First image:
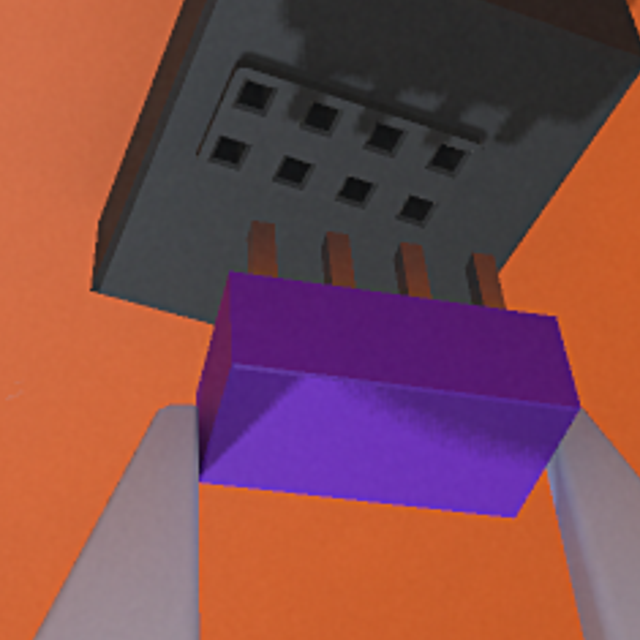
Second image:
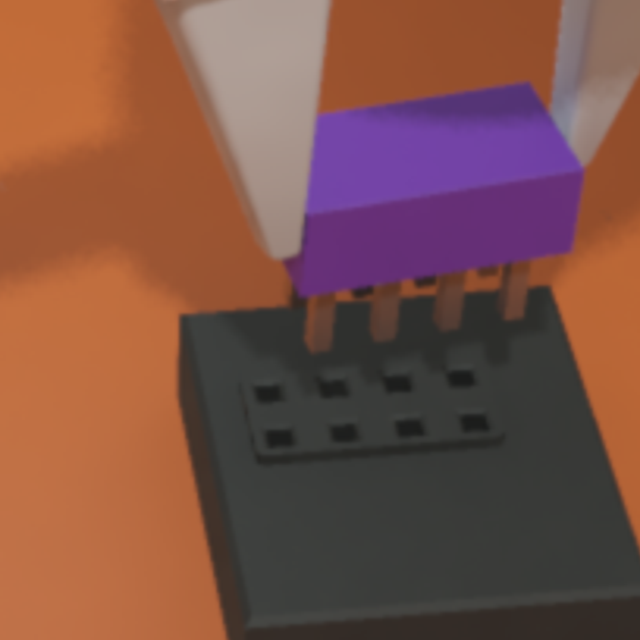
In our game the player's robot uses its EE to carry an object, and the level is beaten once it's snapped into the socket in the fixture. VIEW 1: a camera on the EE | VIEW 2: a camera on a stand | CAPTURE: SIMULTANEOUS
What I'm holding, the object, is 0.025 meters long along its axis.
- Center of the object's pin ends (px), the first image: (361, 274)
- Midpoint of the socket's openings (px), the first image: (339, 156)
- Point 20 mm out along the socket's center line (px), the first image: (348, 272)
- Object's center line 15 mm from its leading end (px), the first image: (374, 375)
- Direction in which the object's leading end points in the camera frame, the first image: [-0.02, -0.74, 0.67]
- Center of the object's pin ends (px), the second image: (402, 307)
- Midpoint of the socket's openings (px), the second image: (371, 405)
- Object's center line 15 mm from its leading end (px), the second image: (413, 209)
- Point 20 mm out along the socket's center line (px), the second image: (380, 282)
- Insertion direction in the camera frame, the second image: [0.03, 0.75, 0.66]
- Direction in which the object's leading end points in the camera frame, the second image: [0.01, 0.76, 0.65]
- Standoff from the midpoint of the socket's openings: 17.5 mm
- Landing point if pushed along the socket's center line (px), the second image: (393, 414)
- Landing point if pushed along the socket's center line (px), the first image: (351, 174)

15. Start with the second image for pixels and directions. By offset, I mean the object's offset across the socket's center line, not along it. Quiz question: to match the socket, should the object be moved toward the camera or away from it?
Away from it

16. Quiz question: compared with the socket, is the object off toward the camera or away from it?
Toward it

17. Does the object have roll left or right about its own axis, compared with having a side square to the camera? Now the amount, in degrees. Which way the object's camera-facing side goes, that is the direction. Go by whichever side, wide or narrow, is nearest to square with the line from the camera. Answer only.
24 degrees right

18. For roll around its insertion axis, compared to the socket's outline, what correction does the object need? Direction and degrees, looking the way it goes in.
Clockwise 9°

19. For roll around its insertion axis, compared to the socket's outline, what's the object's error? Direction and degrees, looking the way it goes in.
Counterclockwise 9°

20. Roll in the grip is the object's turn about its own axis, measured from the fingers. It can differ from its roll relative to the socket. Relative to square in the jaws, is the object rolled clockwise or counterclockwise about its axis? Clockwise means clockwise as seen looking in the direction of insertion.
Clockwise

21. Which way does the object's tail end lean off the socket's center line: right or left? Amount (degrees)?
1 degree right

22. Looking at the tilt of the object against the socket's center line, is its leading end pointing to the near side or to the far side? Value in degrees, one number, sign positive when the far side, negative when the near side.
-1

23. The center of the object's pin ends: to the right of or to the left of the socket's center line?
Right
